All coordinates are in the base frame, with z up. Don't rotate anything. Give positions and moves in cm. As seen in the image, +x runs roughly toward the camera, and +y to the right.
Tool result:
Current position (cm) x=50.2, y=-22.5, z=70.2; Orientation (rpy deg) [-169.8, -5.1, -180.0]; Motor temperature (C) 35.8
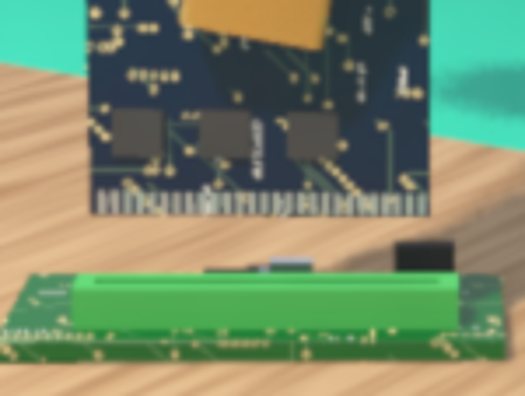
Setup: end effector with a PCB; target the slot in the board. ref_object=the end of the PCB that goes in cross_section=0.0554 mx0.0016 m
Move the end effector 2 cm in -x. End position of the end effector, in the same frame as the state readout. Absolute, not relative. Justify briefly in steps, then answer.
Now at x=50.2, y=-22.5, z=70.2
Move by x=-2.0, y=0.0, z=0.0
x: 50.2 - 2.0 = 48.2
y: -22.5 + 0.0 = -22.5
z: 70.2 + 0.0 = 70.2
So: x=48.2, y=-22.5, z=70.2
